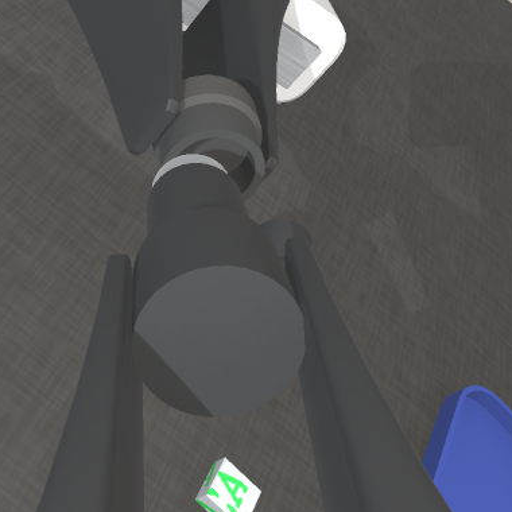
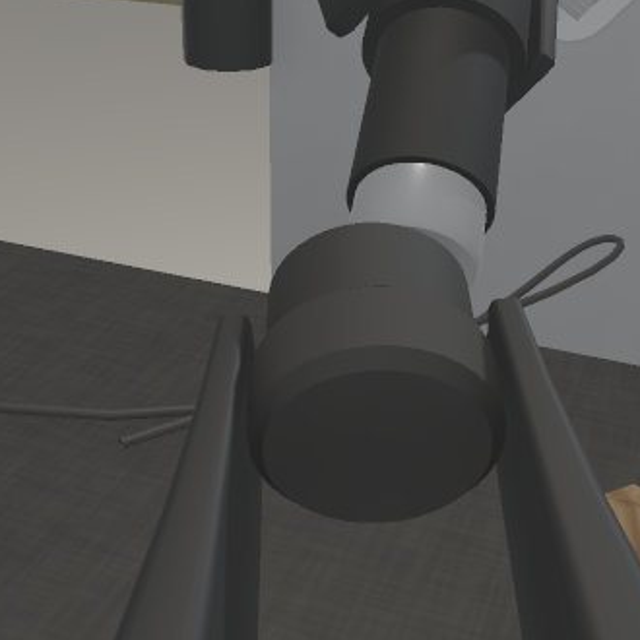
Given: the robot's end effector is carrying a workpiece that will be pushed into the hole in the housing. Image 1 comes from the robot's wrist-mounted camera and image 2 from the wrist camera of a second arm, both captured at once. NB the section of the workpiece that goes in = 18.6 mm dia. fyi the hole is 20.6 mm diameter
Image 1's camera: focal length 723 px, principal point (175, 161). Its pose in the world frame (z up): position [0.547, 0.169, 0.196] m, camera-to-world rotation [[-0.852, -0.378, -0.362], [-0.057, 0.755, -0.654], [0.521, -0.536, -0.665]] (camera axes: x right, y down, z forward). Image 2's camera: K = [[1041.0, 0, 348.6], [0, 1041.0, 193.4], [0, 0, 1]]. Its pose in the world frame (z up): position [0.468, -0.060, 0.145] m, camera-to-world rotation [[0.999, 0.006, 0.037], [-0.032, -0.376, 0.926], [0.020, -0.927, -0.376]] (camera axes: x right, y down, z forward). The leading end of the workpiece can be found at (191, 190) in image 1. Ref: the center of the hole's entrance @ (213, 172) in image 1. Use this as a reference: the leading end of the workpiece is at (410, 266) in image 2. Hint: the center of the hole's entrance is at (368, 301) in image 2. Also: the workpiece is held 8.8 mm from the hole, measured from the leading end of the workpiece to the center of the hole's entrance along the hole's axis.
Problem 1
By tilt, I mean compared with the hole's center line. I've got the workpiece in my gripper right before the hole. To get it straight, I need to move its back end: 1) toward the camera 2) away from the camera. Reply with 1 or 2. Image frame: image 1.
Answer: 2

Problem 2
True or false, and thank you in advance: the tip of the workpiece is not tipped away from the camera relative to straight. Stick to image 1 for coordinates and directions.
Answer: False
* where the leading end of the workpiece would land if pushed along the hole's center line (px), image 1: (188, 167)
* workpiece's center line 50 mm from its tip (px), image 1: (211, 301)
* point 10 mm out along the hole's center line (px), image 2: (365, 251)
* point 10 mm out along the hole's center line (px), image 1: (218, 198)
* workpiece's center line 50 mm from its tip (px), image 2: (448, 21)

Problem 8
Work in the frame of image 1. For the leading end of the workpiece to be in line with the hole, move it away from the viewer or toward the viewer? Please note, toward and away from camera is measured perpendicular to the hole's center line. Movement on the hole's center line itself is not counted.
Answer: away

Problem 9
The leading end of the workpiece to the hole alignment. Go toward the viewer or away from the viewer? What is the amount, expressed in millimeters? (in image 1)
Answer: away, 2.6 mm
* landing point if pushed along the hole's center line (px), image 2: (415, 311)

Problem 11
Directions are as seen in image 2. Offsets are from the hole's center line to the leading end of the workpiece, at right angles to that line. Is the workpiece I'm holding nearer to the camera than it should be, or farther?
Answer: It's farther than it should be.

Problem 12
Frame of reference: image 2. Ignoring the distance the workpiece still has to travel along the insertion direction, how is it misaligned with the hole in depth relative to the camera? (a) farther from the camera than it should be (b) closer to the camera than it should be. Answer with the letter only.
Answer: a

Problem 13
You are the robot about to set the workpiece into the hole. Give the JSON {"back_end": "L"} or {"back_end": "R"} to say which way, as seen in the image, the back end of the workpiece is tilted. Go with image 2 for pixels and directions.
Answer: {"back_end": "R"}

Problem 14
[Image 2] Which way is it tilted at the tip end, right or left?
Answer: left
